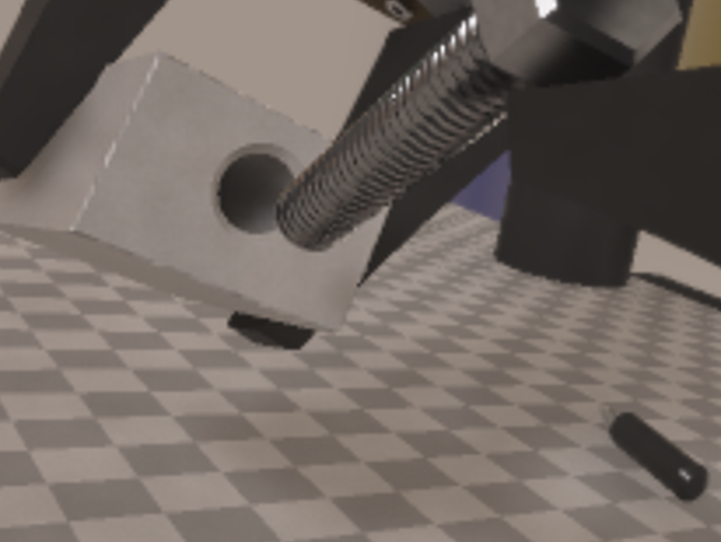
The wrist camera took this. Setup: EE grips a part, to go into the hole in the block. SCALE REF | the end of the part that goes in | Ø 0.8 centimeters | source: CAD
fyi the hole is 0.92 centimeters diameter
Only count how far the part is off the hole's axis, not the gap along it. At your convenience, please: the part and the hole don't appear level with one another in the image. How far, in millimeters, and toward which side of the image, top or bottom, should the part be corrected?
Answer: Toward the top, 2.3 mm
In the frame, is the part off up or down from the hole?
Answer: down
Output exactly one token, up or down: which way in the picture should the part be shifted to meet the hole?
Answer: up
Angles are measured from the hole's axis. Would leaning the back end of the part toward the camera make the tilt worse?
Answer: Yes
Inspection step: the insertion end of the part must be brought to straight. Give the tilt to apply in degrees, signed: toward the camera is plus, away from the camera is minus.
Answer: 3°
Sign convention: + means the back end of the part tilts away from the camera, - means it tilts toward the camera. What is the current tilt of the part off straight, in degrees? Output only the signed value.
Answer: -3
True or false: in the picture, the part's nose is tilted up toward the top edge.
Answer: False
